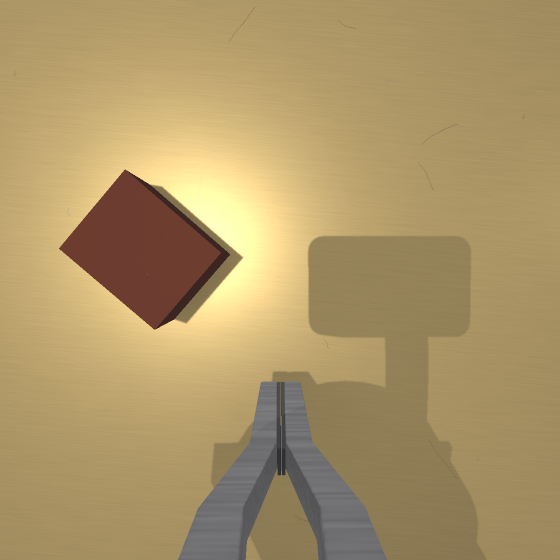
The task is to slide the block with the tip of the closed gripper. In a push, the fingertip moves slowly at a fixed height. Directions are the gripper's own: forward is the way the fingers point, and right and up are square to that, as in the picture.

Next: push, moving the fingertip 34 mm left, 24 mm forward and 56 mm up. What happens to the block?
It slides, and turns counterclockwise by about 40° (seen from above).
